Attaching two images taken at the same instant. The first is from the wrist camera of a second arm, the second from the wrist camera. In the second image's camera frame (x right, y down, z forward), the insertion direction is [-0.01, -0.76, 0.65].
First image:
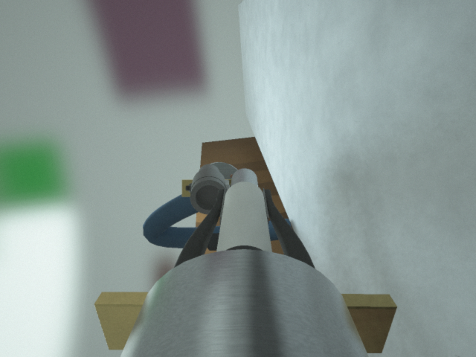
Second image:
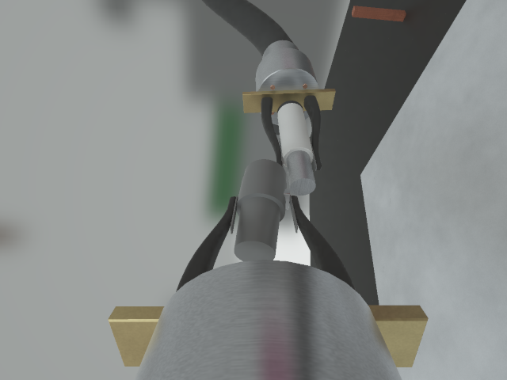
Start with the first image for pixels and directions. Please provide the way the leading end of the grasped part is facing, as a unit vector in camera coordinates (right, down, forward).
[0.11, 0.31, -0.94]
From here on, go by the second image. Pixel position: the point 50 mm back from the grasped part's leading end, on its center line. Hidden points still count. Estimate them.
[257, 229]
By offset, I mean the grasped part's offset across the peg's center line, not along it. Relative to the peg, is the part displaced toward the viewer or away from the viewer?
Toward the viewer
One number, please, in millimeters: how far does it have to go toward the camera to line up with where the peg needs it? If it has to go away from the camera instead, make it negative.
-20.4 mm
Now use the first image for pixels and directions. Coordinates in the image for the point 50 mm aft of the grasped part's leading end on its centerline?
[209, 179]
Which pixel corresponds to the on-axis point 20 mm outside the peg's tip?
[244, 171]
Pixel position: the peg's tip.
[244, 180]
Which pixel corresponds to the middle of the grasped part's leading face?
[208, 197]
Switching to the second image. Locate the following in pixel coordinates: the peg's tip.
[302, 187]
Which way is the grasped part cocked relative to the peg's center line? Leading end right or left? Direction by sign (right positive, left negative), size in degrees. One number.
7
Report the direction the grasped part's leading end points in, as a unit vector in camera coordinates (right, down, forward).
[0.12, -0.70, 0.71]
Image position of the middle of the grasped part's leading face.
[265, 175]
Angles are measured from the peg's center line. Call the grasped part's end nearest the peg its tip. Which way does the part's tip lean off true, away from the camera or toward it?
Away
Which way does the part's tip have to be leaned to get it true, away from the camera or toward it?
Toward
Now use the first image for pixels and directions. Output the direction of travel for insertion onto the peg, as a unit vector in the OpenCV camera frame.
[-0.02, 0.40, -0.91]
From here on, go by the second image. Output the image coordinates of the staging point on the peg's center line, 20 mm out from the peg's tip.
[306, 207]
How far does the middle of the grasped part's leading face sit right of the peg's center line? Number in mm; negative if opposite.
-27.1
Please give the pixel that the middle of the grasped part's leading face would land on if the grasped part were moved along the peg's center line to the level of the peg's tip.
[265, 173]
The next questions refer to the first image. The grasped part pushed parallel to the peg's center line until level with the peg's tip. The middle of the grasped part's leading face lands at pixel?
[208, 199]
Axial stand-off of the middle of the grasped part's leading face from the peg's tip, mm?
2.5 mm
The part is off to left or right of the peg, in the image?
Left
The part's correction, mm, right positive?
26.4 mm
